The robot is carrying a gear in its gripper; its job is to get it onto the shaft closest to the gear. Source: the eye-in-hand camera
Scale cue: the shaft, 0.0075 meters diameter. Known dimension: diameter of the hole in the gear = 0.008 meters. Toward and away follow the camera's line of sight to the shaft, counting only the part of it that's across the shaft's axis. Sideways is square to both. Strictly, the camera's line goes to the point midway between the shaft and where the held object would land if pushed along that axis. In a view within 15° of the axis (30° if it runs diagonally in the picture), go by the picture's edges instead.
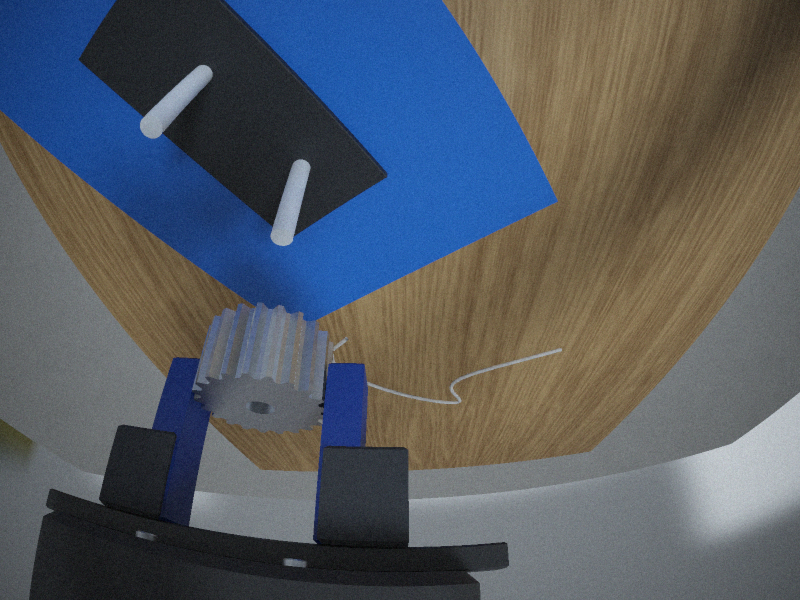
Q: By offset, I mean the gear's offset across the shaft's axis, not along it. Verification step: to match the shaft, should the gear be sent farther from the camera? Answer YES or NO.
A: NO

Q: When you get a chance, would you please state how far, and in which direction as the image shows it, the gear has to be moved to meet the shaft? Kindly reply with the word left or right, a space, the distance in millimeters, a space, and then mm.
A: left 3.6 mm
